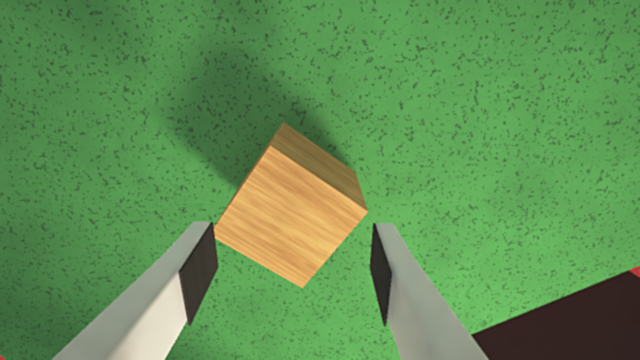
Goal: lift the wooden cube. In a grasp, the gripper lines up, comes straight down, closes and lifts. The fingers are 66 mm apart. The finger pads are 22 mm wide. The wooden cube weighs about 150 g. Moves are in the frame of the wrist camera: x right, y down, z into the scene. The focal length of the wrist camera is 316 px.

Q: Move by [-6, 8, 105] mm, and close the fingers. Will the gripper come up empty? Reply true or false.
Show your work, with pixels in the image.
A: Open fingertips: [253, 226] and [340, 227]
Their height above the table: 4 mm
Way in: clear.
The fingers overlap it by 58 mm from their tips.
They meet a corner or a slope.
That's too steep for friction to hold.
Answer: true
